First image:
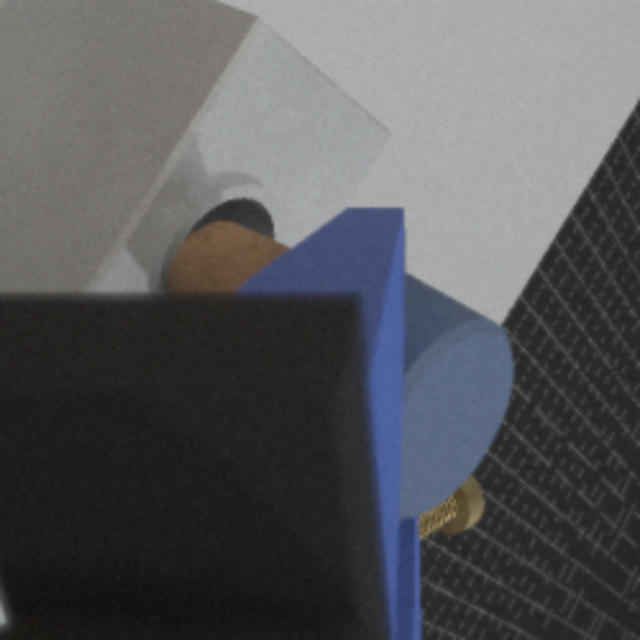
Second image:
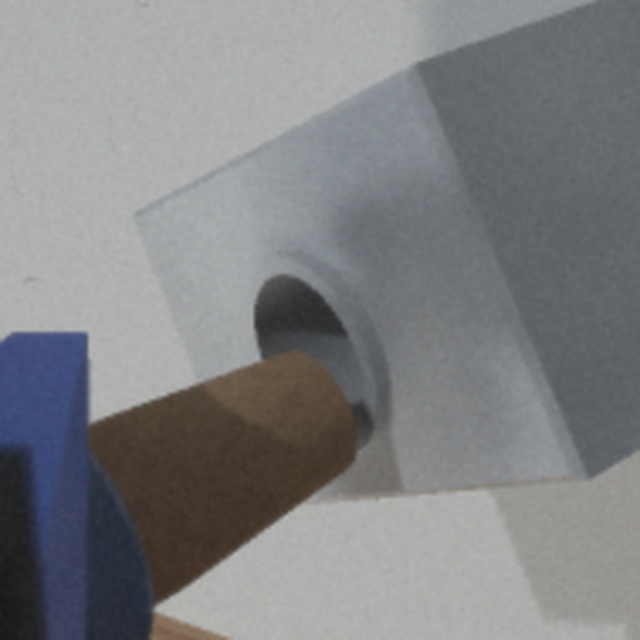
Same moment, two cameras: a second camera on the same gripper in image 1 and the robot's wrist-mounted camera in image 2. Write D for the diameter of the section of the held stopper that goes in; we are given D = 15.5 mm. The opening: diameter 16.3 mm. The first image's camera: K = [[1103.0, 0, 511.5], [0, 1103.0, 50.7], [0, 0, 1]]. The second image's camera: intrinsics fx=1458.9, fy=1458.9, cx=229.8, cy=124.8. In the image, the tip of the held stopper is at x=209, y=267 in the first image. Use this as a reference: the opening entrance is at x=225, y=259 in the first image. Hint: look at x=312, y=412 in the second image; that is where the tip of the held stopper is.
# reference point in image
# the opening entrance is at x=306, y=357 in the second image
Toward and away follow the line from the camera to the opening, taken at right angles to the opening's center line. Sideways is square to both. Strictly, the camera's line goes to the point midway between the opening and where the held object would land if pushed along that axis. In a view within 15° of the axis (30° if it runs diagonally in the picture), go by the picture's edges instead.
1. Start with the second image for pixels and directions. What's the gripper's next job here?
Move the held stopper 0.47 cm up in the image and 0.11 cm away from the camera. Then guide it straight in.
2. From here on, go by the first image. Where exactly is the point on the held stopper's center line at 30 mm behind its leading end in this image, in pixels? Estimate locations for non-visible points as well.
x=385, y=381
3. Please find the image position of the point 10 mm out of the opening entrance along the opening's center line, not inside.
x=279, y=290
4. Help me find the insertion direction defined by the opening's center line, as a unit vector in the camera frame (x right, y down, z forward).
[-0.80, -0.27, 0.54]
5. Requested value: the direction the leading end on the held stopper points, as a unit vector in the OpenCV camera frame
[-0.77, -0.29, 0.56]
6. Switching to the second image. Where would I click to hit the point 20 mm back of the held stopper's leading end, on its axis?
x=132, y=507
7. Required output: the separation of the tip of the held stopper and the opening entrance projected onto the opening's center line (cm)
0.26 cm
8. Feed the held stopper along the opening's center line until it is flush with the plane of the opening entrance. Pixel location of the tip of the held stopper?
x=334, y=401
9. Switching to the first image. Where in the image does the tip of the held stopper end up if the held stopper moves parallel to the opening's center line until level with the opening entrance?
x=195, y=259
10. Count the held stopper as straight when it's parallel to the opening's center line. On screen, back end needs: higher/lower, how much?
Higher, 2°
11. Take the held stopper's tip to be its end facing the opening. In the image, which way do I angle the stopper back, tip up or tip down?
Tip down
